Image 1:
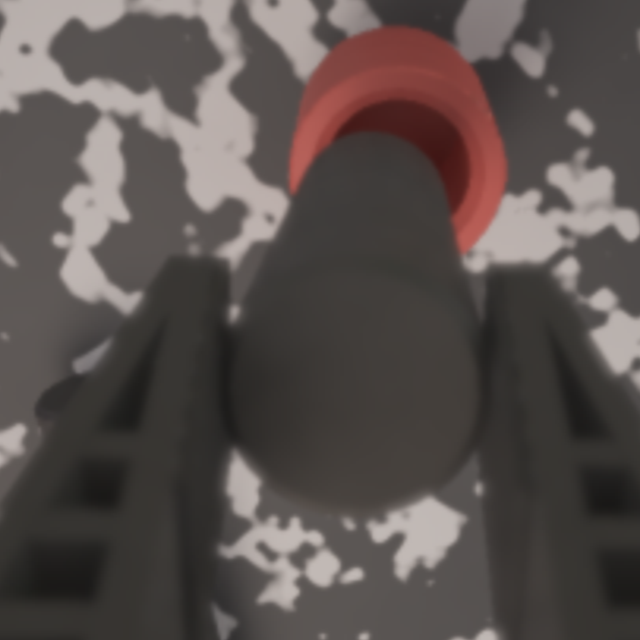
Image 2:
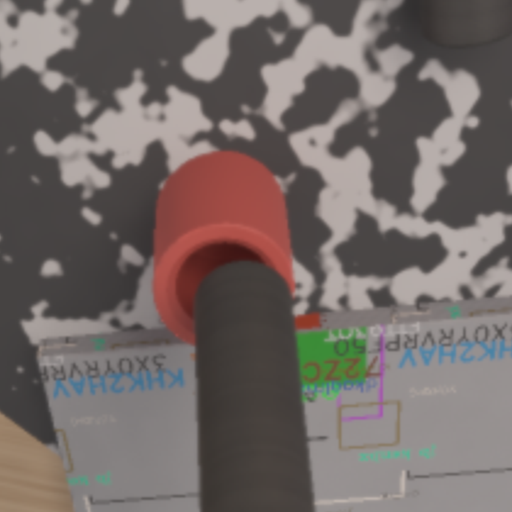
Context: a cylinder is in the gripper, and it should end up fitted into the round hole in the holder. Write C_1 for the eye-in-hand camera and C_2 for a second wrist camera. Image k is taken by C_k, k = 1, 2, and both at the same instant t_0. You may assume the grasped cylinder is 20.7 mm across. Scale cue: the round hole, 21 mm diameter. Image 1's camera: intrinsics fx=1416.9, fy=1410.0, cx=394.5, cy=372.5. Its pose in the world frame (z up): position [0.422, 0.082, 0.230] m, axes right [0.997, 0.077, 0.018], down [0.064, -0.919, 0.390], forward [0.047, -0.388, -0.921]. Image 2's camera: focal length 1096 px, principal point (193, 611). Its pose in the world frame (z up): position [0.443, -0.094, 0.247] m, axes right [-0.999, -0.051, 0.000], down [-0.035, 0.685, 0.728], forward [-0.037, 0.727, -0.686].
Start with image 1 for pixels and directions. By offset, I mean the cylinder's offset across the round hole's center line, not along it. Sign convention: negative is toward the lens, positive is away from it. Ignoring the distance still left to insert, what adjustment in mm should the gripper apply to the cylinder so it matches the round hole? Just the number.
-2.3
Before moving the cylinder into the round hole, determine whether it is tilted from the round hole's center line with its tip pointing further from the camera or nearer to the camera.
further
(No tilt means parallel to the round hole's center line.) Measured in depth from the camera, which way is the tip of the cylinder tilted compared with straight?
Away from the camera
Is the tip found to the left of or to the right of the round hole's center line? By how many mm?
left, 4.0 mm
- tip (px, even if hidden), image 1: (370, 206)
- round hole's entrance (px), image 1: (398, 175)
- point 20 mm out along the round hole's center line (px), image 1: (401, 215)
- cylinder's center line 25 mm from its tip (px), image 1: (368, 237)
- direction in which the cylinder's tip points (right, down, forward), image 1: [0.00, -0.26, 0.96]
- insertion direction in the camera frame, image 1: [-0.02, -0.39, 0.92]
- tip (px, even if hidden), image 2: (242, 299)
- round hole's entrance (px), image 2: (223, 291)
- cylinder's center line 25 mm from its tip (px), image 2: (248, 381)
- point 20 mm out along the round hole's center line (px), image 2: (225, 343)
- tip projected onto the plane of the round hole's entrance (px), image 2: (241, 280)
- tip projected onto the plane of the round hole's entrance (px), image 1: (370, 191)
